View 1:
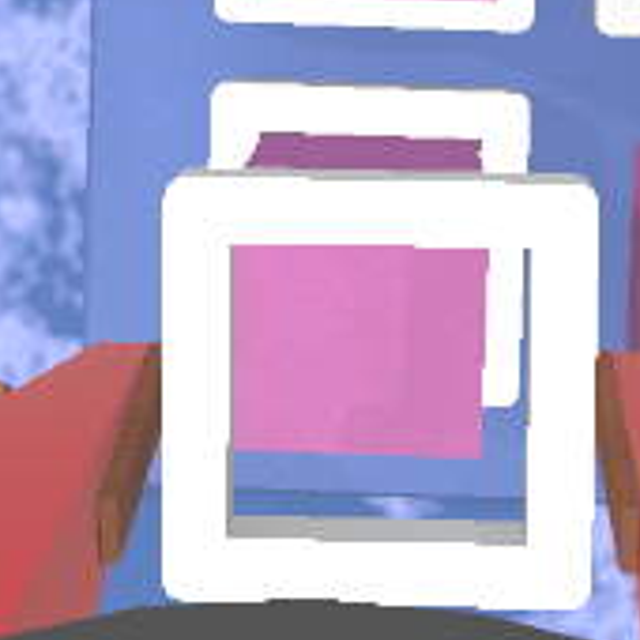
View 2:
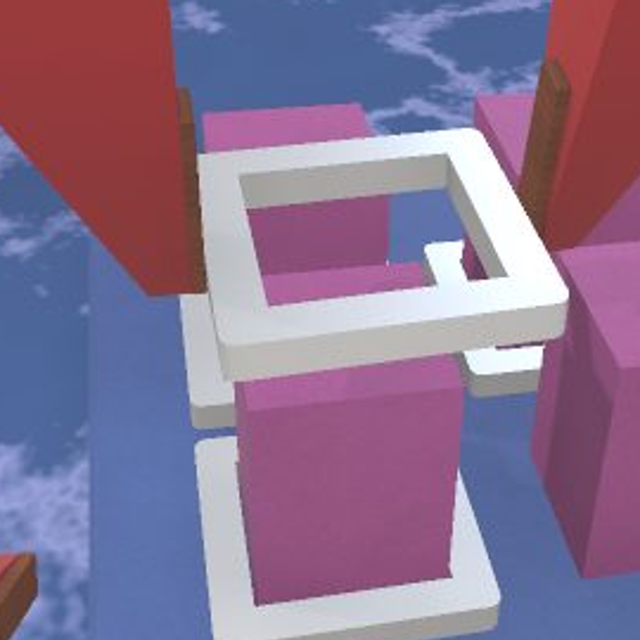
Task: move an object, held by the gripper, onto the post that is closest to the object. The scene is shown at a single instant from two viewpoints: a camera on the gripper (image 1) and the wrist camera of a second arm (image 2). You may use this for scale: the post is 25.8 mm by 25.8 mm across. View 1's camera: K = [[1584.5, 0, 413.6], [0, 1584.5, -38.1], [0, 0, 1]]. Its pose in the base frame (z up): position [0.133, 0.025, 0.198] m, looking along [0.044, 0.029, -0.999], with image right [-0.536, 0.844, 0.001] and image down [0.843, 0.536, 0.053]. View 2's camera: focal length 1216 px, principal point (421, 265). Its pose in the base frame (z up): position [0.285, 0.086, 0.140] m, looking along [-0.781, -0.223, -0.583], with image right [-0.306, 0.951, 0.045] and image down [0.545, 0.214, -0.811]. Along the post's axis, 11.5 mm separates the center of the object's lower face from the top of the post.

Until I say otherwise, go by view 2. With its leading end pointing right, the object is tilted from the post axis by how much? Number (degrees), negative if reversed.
1
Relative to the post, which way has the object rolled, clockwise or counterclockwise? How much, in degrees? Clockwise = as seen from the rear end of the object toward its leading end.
1° counterclockwise
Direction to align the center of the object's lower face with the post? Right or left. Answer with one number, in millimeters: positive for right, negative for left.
-3
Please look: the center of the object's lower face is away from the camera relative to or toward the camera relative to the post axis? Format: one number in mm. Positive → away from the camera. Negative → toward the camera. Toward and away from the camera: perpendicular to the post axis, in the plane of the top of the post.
-1
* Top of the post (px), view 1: (355, 325)
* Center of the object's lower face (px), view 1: (380, 375)
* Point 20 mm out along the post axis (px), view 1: (347, 390)
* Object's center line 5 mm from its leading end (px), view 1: (378, 393)
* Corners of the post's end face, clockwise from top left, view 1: (228, 191), (491, 200), (481, 458), (220, 449)
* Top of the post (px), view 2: (340, 329)
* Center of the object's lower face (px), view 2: (365, 258)
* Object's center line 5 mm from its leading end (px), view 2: (366, 224)
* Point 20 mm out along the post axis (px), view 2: (341, 195)
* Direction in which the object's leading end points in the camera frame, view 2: [-0.03, 0.80, 0.59]
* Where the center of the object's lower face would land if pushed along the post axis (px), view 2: (364, 333)
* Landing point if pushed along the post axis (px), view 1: (383, 338)
